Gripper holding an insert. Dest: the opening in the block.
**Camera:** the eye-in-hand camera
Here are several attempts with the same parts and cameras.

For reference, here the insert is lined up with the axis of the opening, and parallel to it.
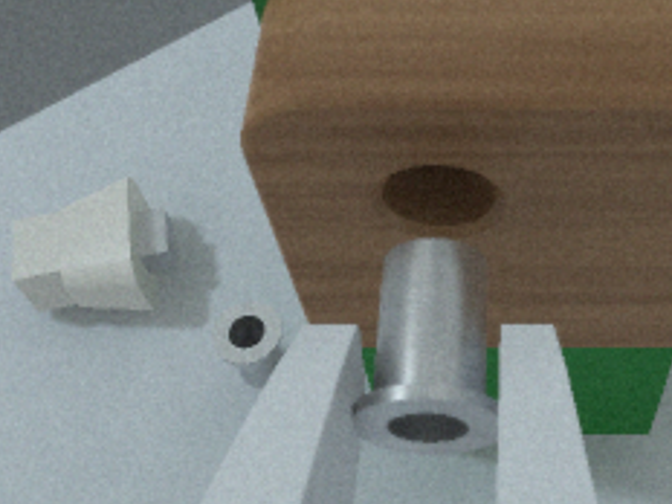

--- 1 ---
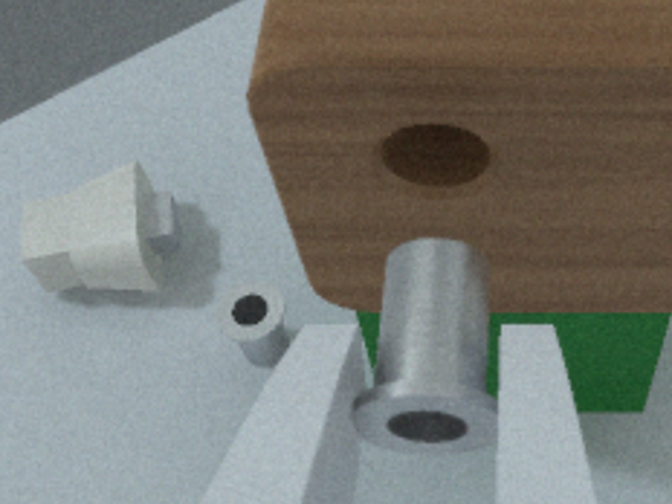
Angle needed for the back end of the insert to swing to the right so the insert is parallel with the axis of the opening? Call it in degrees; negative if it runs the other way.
+1
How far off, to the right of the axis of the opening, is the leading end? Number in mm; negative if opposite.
+1.4
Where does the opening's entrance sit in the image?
[435, 163]

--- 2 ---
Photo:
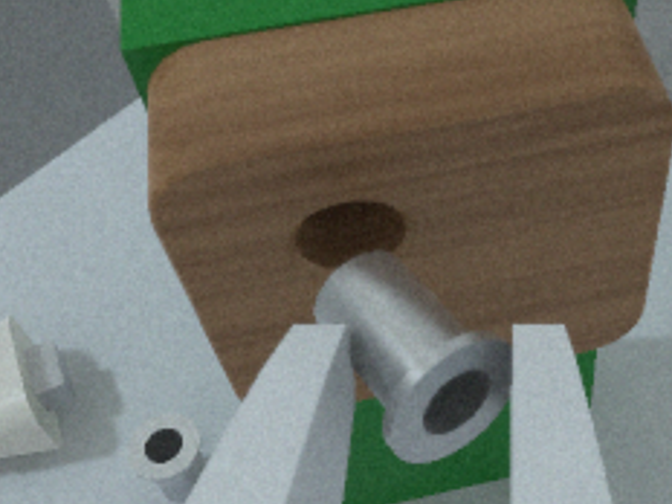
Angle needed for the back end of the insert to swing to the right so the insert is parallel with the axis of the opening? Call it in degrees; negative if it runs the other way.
-24
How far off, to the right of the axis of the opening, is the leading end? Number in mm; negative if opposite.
-0.1
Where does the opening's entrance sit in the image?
[352, 243]

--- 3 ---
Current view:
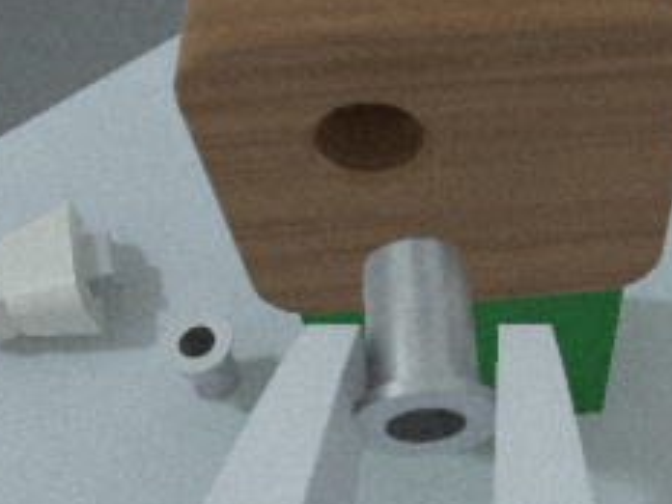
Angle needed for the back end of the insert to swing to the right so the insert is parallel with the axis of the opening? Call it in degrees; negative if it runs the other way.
-1
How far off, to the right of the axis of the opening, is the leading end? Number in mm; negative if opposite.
+6.6
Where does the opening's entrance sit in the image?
[370, 146]

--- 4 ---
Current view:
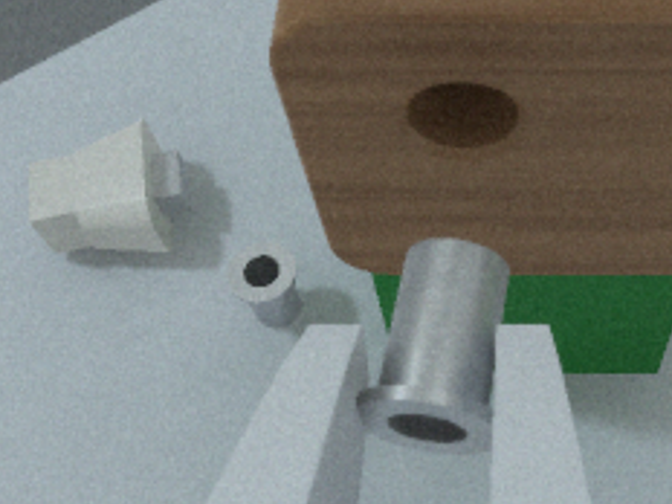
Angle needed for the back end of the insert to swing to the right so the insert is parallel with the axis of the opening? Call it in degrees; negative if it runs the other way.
+8
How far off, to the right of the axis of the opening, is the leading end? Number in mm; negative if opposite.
0.0
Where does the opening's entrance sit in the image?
[462, 123]

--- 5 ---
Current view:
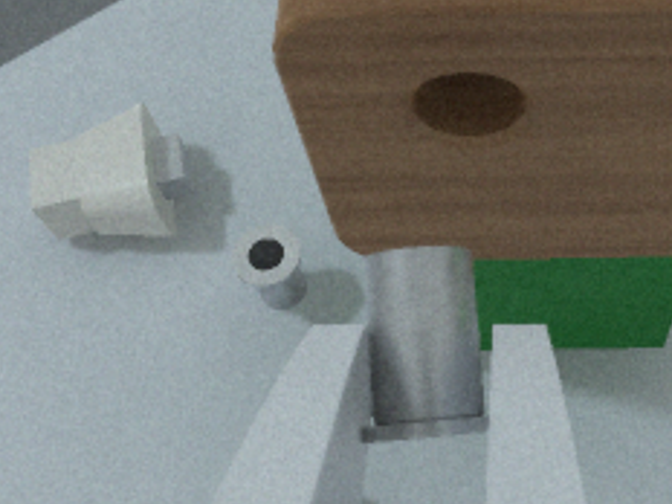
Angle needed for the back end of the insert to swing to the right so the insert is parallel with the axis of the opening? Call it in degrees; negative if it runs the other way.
-5
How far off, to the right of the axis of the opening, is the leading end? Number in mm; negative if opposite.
-7.2
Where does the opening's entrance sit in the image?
[468, 113]

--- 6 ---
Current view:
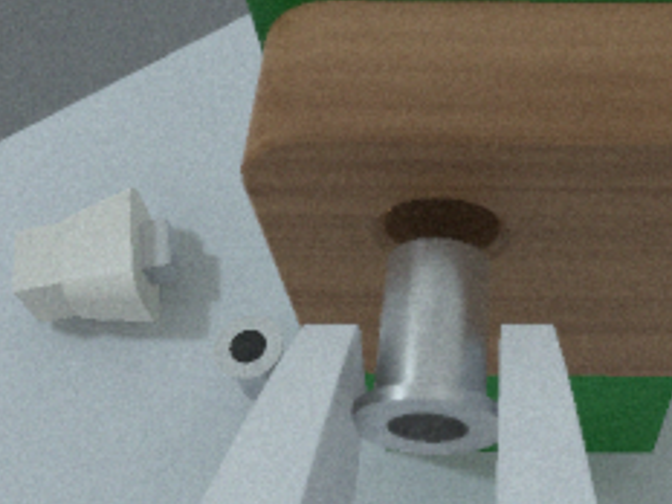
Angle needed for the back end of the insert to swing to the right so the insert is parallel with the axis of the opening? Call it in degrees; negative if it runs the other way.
+1
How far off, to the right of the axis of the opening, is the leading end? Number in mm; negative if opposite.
-0.1
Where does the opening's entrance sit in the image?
[441, 236]

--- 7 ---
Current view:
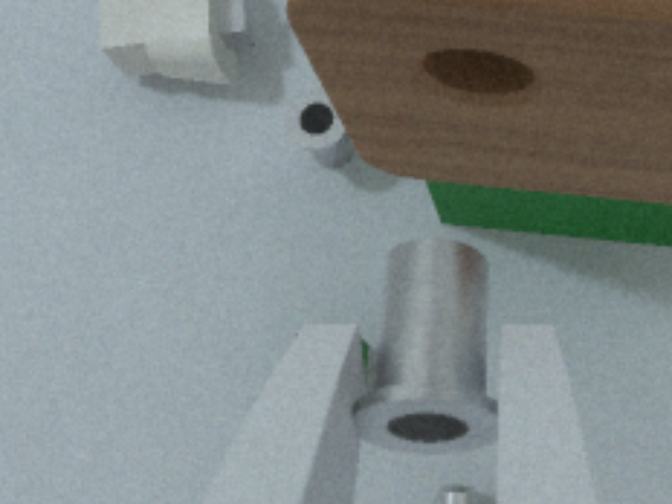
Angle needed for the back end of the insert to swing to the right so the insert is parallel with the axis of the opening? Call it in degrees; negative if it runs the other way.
-5
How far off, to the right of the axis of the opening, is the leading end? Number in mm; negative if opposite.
-2.3
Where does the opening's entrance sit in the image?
[477, 79]
